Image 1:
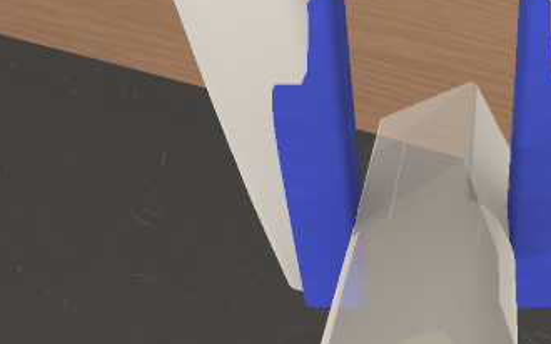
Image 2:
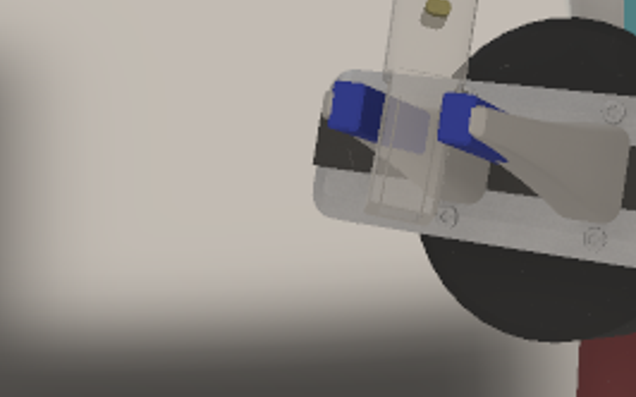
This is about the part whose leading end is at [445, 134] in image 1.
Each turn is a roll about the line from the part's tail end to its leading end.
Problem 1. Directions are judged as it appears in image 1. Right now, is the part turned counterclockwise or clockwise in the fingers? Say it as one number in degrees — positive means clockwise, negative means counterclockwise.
-26
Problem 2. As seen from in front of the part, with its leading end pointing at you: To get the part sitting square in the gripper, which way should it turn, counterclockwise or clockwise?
Counterclockwise
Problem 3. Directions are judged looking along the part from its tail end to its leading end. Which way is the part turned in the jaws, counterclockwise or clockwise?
Counterclockwise
